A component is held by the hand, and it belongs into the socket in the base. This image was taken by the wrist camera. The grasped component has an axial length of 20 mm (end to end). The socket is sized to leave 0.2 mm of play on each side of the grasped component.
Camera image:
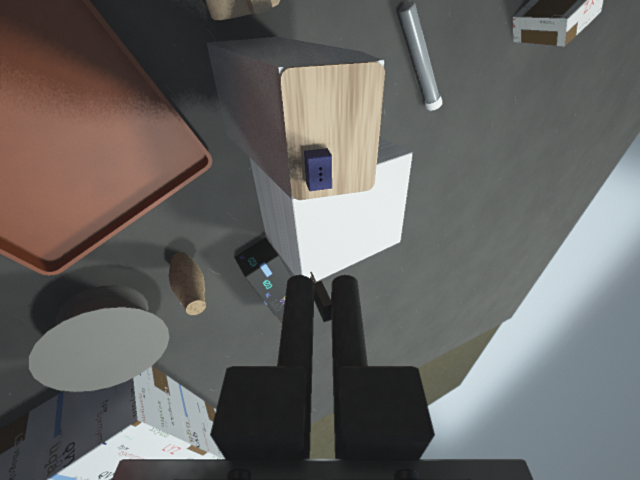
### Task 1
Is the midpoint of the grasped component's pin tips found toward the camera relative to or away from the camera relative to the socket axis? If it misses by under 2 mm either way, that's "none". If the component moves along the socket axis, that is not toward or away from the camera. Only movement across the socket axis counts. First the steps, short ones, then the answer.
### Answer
Leading end at [311, 276], socket at [320, 174]
Gap along the axis ≈ 26.8 mm
Pushed straight in, it lands at [300, 236]
Its miss has a component of 51.5 px away from the camera
Scale that way ≈ 1.89 px/mm
Offset = 51.5 / 1.89 = 27.2 mm
Answer: away
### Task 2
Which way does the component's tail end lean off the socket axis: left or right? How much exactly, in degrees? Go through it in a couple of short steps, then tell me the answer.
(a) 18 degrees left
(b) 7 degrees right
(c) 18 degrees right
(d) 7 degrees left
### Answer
Leading end at [311, 276]
10 mm back along its center line: [319, 294]
If it were straight, that would be at [316, 295]
The difference has a component of 3.2 px right
At about 2.66 px/mm, that's 3.2 / 2.66 = 1.2 mm
Its tail end leans asin(1.2 / 10) = 7° that way, so its leading end points left
Answer: b
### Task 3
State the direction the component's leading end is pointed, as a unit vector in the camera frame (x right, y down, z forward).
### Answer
[-0.34, -0.57, 0.75]
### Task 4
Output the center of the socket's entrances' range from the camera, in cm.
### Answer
12.9 cm
